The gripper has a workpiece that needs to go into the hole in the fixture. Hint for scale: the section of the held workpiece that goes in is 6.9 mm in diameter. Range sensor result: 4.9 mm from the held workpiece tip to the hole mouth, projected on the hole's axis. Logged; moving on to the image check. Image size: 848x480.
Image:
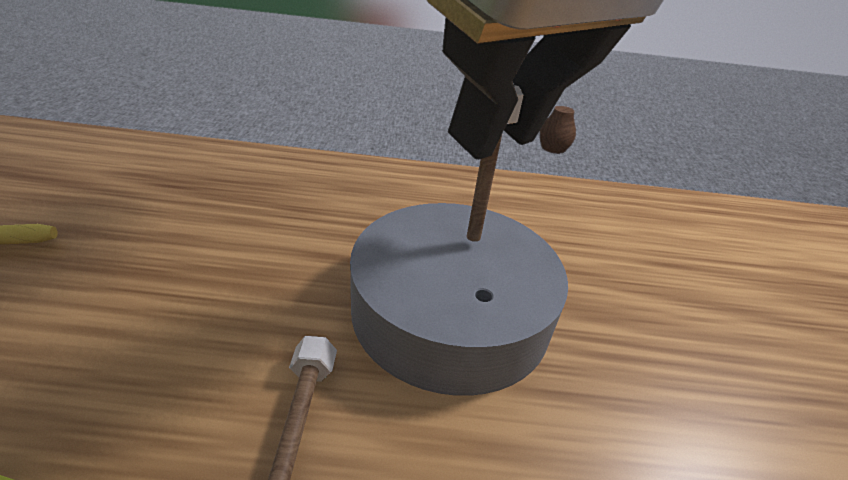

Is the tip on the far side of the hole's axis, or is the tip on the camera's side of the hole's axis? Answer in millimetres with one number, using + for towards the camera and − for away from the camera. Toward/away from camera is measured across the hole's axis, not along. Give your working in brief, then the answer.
Tip at (473, 237), hole at (483, 294)
Gap along the axis ≈ 4.9 mm
Pushed straight in, it lands at (472, 245)
Its miss has a component of 45.8 px away from the camera
Scale that way ≈ 1.4 px/mm
Offset = 45.8 / 1.4 = 32.7 mm
Answer: -32.7
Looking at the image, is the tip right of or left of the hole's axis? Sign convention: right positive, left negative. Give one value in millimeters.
-9.8
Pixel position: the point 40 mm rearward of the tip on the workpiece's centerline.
(488, 161)
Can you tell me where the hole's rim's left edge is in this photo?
(475, 293)
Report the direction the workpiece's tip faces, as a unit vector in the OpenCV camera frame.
[-0.09, 0.80, 0.60]
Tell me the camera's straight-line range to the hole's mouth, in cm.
18.9 cm
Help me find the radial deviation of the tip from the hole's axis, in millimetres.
34.2 mm
